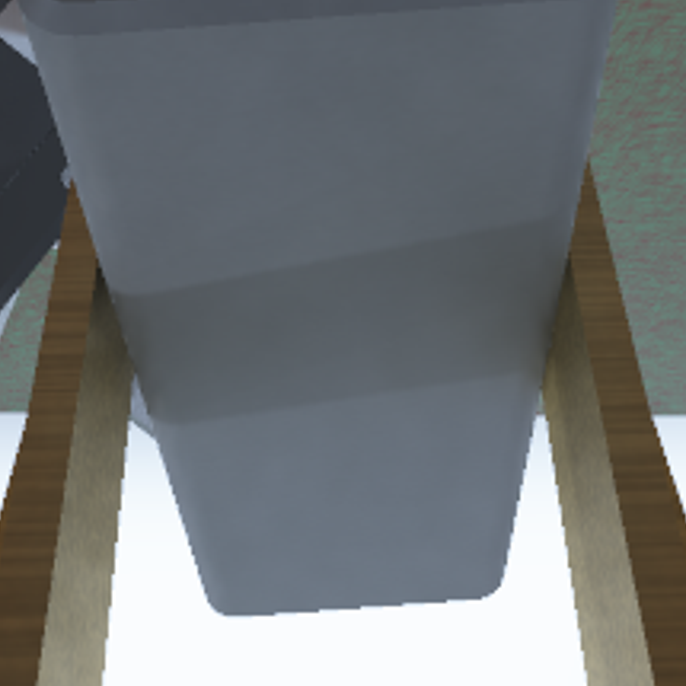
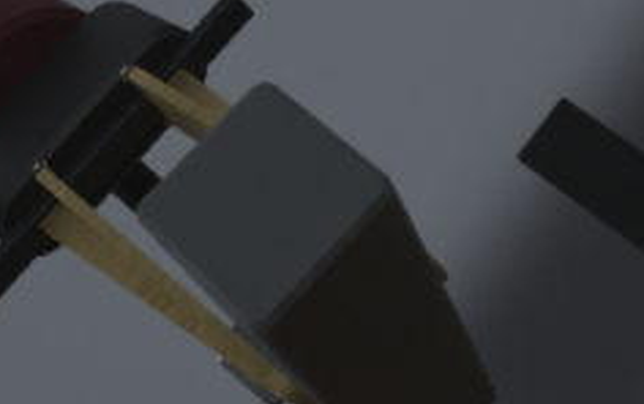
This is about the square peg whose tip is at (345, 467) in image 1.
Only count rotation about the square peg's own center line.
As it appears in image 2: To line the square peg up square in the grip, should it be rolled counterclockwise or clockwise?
Counterclockwise

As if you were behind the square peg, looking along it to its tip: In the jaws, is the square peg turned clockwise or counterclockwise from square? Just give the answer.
Counterclockwise

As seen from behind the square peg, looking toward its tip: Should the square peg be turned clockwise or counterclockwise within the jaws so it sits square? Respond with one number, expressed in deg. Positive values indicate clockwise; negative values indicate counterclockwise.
+3

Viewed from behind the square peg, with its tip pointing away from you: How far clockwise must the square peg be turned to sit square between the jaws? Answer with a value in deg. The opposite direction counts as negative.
+3
